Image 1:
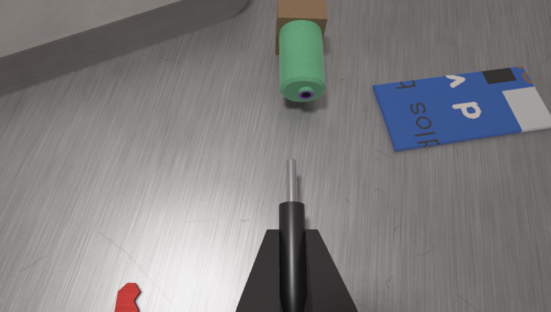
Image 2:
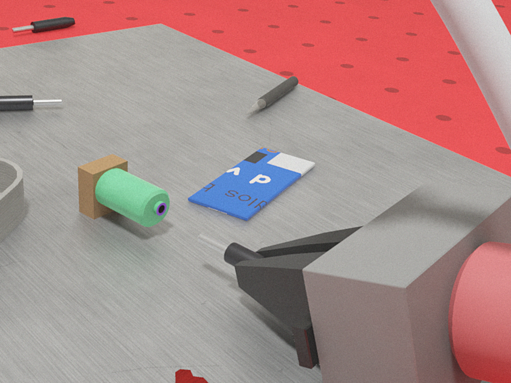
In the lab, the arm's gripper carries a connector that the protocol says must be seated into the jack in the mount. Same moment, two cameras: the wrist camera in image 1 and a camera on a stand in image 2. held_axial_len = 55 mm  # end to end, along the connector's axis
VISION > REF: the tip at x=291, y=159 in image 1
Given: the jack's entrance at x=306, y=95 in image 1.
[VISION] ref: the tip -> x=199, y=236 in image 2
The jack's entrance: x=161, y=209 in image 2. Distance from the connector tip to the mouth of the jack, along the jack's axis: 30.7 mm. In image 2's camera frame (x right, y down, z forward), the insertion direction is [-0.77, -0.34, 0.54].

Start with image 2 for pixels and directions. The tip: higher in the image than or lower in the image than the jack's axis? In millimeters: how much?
Lower, 3 mm
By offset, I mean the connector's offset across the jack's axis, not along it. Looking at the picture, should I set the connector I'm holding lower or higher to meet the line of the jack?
higher
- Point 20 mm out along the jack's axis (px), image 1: x=308, y=137
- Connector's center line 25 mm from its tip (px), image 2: x=243, y=258
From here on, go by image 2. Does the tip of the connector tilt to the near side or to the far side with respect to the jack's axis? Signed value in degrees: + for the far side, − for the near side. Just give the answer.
0.7
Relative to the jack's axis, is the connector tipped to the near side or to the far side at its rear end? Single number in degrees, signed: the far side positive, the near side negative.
-0.7
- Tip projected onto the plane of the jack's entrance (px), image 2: x=150, y=211
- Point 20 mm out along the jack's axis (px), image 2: x=193, y=224
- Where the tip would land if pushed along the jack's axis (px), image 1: x=289, y=92
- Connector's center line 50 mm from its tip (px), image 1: x=293, y=300
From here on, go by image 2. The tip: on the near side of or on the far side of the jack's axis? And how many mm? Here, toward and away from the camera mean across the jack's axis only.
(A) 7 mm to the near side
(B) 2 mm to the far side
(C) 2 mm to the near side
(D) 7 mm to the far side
A
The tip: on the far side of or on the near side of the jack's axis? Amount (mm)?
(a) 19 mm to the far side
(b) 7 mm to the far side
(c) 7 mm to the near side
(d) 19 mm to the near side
c
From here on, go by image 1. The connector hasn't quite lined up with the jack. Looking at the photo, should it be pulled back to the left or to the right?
It should be pulled back to the right.
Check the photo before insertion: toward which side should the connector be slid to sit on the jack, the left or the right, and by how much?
The right, 7 mm
